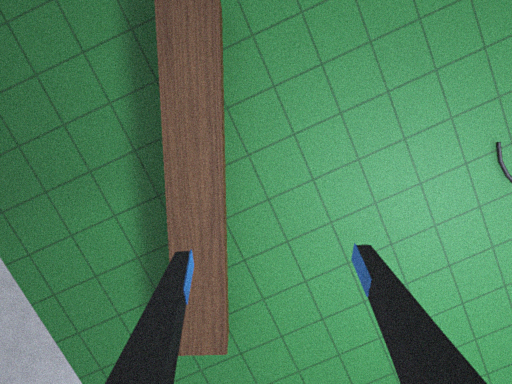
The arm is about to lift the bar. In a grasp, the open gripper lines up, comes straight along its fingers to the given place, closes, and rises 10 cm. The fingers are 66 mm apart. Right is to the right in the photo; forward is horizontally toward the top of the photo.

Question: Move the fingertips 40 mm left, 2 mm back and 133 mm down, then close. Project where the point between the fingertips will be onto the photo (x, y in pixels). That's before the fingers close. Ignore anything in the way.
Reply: (209, 194)

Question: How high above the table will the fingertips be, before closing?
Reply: 9 mm

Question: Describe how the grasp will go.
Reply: It's held firmly, and lifts cleanly.

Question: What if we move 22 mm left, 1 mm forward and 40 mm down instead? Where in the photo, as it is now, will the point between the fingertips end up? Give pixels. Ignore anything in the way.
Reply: (225, 225)

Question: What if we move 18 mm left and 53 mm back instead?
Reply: (230, 367)

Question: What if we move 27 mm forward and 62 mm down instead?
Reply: (264, 169)

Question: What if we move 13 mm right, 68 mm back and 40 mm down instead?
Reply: (289, 339)

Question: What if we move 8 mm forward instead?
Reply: (273, 237)

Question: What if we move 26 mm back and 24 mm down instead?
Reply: (268, 286)

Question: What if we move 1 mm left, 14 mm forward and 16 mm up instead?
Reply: (274, 233)

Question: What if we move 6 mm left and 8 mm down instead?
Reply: (257, 247)
